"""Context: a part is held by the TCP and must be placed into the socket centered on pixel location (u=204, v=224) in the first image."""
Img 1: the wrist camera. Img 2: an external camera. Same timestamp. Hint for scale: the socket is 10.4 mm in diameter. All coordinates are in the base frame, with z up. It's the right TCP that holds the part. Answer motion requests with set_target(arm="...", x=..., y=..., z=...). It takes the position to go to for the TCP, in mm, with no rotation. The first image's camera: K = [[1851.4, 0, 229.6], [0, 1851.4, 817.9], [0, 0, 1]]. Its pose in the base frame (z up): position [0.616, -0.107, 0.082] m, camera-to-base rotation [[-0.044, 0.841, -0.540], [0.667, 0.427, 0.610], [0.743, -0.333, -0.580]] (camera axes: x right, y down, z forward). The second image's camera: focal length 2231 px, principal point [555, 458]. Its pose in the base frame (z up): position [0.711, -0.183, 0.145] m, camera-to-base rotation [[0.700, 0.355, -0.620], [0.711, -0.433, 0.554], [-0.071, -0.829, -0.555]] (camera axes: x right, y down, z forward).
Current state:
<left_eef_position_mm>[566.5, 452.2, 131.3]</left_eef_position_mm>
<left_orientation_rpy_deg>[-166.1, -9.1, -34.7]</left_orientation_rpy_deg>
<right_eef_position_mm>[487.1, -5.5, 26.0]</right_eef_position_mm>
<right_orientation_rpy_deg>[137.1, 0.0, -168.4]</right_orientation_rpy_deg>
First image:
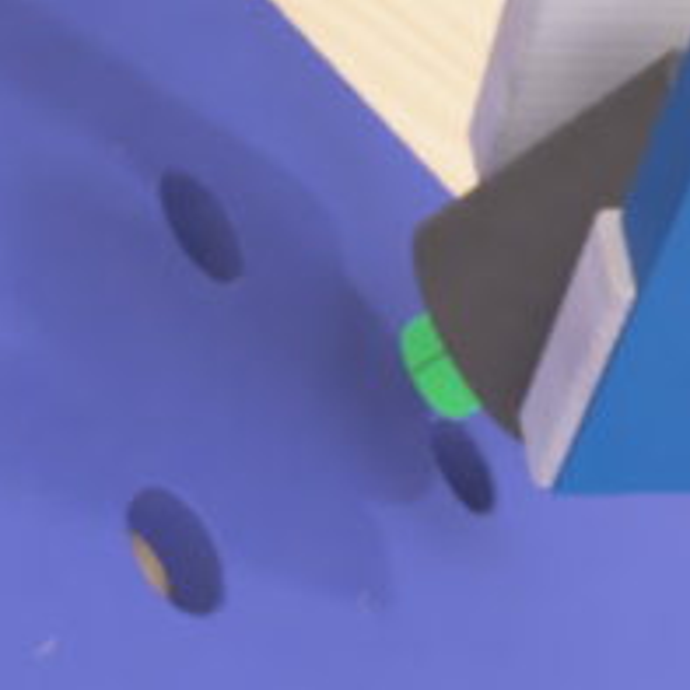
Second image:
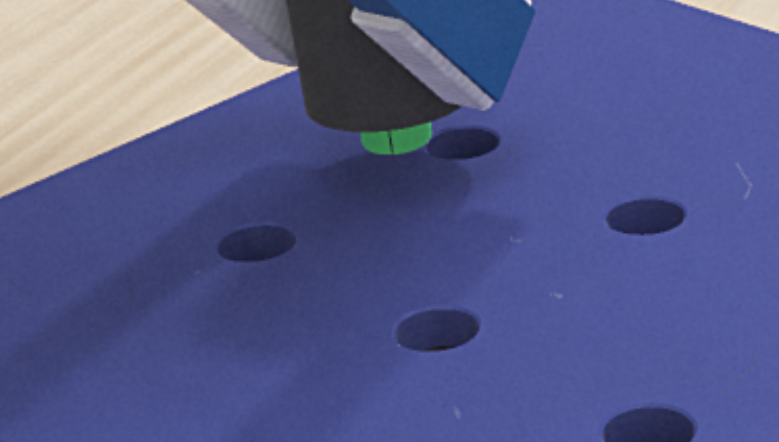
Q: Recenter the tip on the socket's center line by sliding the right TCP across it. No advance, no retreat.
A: set_target(arm="right", x=487.9, y=-31.8, z=26.0)
